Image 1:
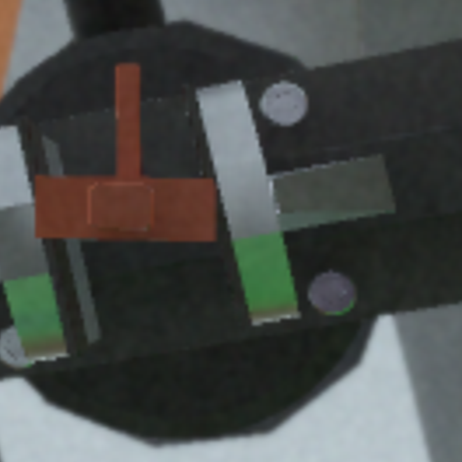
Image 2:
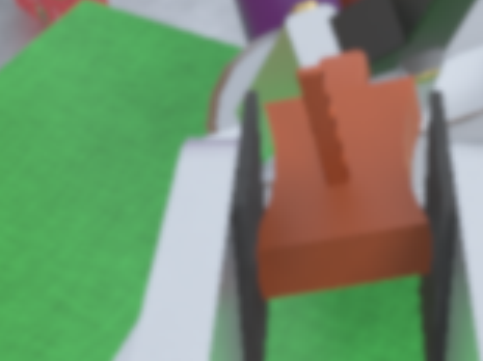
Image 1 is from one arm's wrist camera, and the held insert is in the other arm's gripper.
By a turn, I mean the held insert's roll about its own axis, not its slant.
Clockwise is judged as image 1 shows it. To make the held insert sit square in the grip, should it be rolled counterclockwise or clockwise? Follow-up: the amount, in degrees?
Counterclockwise, 12°
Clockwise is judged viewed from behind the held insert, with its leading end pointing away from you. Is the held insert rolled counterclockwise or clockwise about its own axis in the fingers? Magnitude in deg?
Counterclockwise, 12°
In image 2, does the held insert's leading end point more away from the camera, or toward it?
Away
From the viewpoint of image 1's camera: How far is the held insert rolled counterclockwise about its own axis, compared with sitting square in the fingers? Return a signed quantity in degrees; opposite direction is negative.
-12
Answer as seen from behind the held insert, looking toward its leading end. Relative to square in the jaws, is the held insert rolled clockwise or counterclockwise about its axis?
Counterclockwise
